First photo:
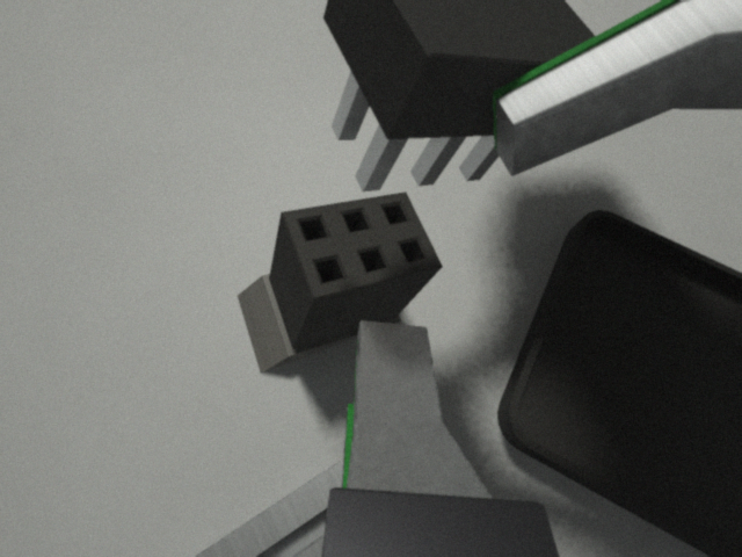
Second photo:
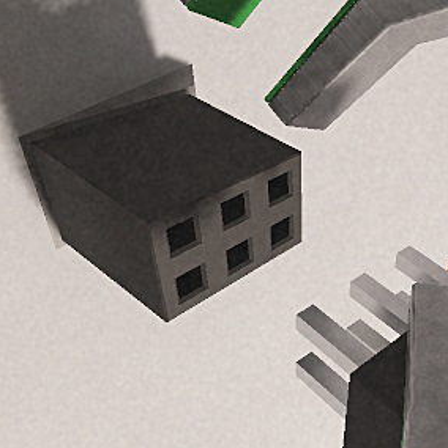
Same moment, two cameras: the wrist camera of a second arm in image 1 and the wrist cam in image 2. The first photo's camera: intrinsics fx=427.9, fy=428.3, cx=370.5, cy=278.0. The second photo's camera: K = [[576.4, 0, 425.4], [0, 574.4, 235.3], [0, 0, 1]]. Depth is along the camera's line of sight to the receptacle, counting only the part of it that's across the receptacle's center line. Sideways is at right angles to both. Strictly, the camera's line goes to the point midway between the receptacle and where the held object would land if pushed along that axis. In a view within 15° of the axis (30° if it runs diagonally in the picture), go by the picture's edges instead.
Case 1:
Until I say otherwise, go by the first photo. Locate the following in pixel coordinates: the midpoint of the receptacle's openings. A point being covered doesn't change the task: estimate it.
(364, 239)
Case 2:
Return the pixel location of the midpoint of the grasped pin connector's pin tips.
(408, 154)
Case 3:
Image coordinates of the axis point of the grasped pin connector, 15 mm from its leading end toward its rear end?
(446, 90)
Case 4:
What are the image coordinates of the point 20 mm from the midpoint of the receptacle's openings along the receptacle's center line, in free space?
(389, 192)
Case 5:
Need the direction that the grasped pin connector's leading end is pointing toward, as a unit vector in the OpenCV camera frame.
[-0.34, 0.48, 0.81]
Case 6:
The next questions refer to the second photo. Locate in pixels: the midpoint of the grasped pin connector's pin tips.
(354, 307)
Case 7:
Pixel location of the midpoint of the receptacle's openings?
(238, 234)
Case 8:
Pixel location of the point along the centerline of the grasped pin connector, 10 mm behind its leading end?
(393, 338)
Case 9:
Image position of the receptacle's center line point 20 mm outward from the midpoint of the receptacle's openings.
(307, 278)
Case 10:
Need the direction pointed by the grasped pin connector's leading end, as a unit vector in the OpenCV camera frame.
[-0.75, -0.49, 0.45]
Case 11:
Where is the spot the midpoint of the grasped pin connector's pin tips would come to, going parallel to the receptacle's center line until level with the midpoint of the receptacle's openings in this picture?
(238, 233)
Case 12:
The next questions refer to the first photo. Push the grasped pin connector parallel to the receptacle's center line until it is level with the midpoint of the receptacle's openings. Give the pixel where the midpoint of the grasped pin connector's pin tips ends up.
(364, 239)
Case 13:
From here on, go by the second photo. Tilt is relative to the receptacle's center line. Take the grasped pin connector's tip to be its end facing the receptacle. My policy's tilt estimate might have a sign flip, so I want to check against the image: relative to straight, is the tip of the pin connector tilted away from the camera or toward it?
The tip is tilted away from the camera.
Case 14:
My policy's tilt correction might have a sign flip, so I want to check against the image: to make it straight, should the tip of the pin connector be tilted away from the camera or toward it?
The tip should be tilted toward the camera.
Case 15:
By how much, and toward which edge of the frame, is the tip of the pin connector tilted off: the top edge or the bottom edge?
5° toward the top edge
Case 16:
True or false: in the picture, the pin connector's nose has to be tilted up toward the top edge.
False
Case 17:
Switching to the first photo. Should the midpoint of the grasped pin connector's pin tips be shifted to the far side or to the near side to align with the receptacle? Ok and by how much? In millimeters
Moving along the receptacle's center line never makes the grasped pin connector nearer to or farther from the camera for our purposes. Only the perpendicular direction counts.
0 mm
